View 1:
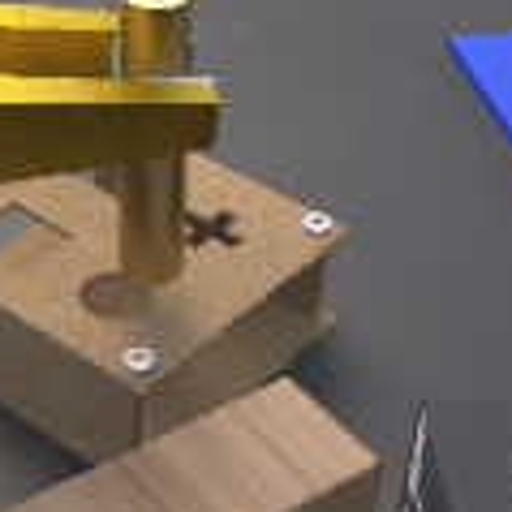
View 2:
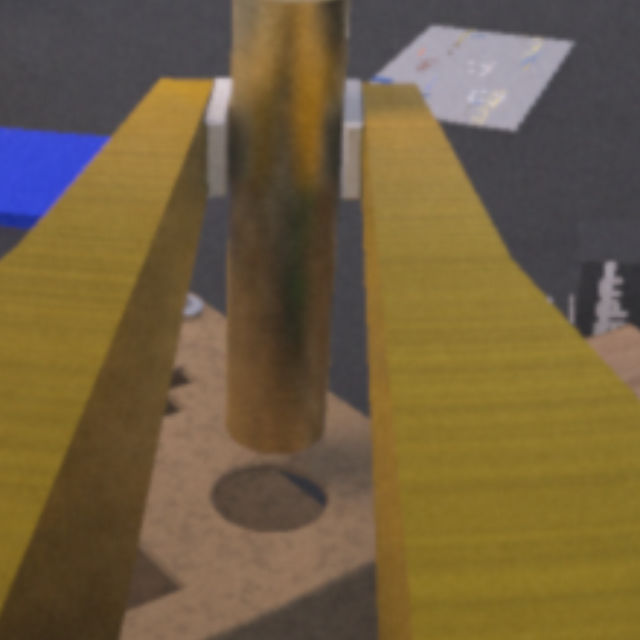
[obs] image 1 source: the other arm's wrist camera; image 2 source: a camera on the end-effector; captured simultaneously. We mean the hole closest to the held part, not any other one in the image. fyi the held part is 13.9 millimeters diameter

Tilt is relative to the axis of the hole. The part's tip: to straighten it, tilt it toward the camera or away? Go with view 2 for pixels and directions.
Toward, by 2°.
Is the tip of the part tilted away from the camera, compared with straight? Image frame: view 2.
Yes
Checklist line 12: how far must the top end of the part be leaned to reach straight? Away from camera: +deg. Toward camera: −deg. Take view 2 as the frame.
2°
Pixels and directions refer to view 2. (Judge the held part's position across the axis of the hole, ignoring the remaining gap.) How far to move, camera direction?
7 mm toward the camera.
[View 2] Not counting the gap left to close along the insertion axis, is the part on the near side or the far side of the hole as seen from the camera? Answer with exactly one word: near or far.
far
